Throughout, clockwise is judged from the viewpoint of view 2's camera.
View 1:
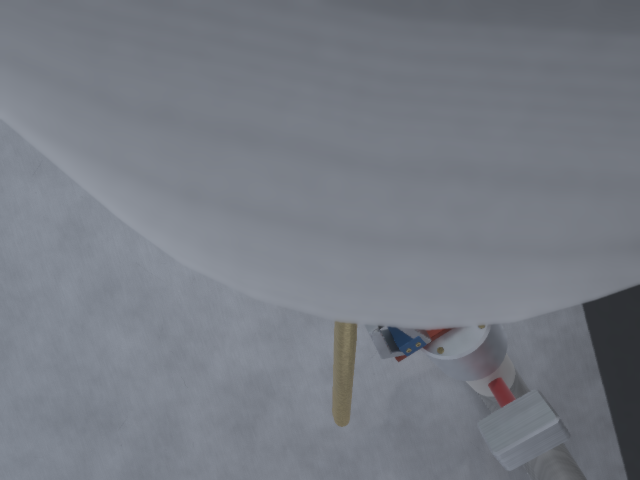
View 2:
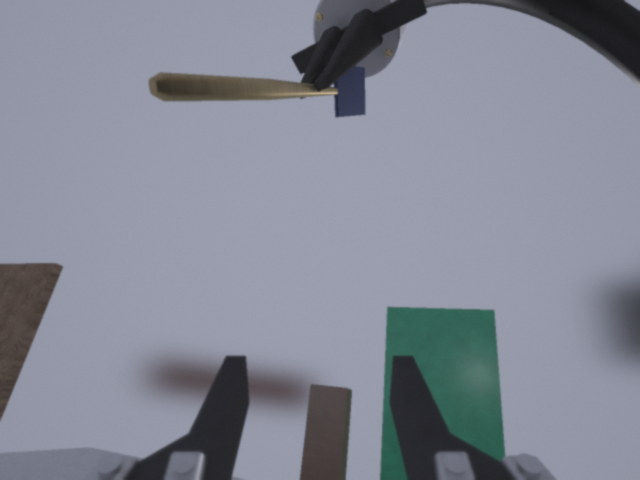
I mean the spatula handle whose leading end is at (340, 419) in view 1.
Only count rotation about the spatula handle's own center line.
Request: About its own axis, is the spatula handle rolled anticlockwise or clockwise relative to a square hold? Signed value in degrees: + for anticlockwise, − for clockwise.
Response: -15.1
